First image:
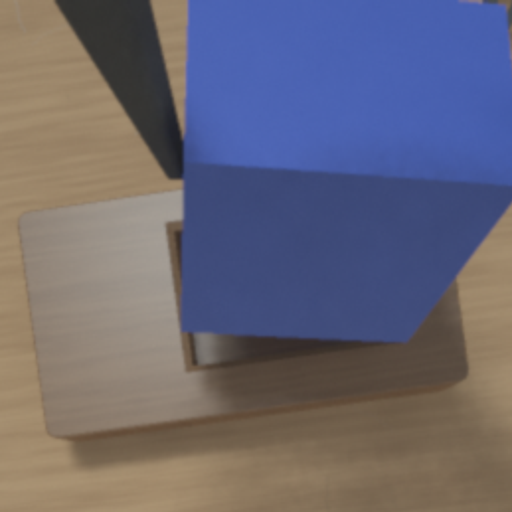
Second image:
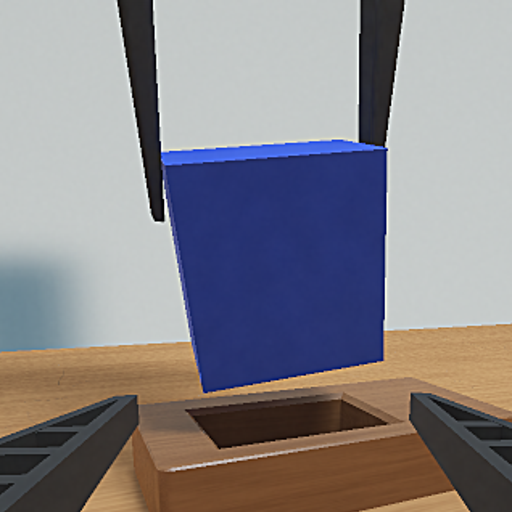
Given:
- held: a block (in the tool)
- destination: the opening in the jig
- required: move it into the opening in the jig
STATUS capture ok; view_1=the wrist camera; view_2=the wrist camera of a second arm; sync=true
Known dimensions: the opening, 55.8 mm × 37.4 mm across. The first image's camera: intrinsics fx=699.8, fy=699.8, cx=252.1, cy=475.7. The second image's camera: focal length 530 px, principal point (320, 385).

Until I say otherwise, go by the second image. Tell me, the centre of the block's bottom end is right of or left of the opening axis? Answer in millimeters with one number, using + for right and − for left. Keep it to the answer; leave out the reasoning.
-2.6
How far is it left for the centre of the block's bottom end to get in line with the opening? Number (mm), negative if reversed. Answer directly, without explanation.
-2.6
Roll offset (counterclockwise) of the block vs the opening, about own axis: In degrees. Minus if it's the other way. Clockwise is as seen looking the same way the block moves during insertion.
-8
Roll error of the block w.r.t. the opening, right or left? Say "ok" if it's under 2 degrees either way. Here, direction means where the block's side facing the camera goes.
left
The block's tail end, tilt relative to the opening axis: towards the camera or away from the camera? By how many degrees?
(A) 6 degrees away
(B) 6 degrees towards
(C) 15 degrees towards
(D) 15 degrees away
C
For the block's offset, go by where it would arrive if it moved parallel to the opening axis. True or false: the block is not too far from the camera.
False
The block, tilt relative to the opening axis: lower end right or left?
right
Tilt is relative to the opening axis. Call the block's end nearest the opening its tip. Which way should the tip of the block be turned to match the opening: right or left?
Left
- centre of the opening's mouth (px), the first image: (284, 281)
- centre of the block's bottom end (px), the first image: (294, 270)
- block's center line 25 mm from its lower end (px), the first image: (314, 207)
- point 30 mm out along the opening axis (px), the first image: (287, 245)
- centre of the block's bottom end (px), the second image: (282, 352)
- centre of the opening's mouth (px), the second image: (291, 415)
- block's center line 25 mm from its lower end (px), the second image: (276, 275)
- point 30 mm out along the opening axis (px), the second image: (291, 322)
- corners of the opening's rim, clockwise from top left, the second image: (191, 410), (341, 393), (396, 421), (221, 446)
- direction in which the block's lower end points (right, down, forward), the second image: [0.04, 0.87, 0.48]
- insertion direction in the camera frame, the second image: [-0.01, 0.97, 0.23]
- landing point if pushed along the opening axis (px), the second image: (283, 413)
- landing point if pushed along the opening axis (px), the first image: (291, 292)
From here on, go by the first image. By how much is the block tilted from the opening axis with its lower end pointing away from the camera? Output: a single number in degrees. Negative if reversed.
-15
